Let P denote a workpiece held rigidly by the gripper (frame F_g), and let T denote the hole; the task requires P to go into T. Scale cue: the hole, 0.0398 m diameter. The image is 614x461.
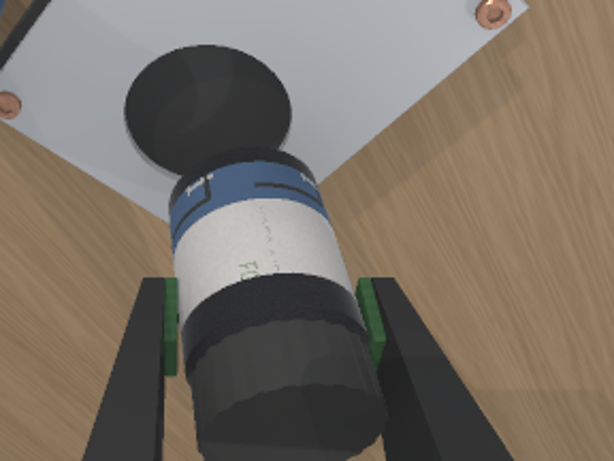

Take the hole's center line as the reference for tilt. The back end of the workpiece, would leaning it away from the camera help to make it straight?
No

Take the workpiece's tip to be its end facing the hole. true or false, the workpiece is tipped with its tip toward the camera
true

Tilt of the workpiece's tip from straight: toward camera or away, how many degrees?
Toward, 5°

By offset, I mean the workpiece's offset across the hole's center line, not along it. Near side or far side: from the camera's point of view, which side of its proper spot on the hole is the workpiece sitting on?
Far side

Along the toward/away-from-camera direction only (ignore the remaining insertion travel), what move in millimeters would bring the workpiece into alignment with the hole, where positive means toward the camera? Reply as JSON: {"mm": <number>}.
{"mm": 14.1}

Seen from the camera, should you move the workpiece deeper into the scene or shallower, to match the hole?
Shallower

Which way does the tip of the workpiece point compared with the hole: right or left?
Left

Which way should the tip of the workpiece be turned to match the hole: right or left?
Right

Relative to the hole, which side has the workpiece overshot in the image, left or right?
Right

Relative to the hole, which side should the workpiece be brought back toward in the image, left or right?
Left

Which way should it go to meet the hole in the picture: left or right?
Left
